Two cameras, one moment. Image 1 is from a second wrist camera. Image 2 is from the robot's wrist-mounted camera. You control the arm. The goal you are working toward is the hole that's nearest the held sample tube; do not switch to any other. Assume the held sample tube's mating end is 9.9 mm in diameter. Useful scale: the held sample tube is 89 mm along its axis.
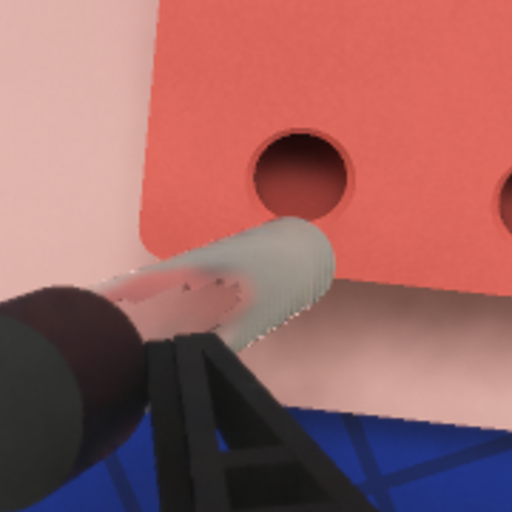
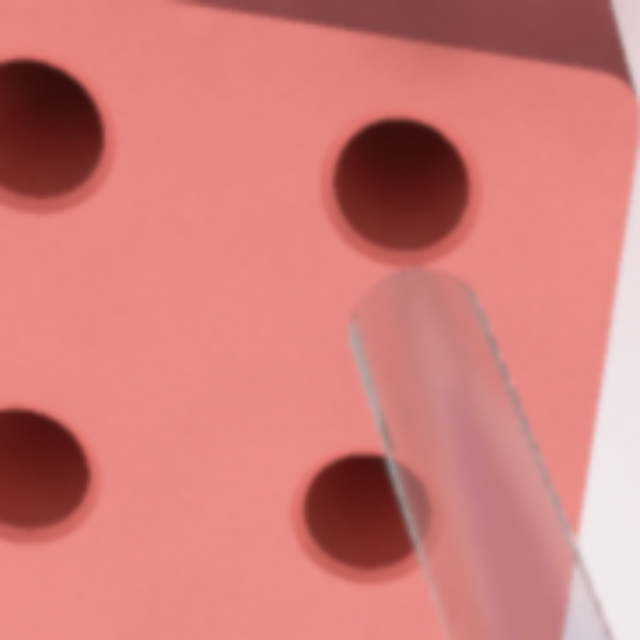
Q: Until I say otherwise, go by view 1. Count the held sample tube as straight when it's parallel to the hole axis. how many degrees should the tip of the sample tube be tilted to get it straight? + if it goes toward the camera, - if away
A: +14°
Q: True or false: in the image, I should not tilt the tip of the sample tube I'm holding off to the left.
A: False
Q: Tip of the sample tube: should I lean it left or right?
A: Left.
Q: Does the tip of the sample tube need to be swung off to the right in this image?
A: No.
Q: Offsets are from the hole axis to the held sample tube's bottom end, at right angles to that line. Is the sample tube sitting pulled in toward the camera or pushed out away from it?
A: Pulled in toward the camera, 0.8 mm.
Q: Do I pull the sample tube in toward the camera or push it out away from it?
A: Push it out away from the camera, 0.8 mm.
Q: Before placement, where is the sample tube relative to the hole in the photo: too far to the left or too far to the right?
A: It's too far to the left.
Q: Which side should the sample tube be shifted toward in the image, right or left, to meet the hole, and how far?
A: Right, 1.5 mm
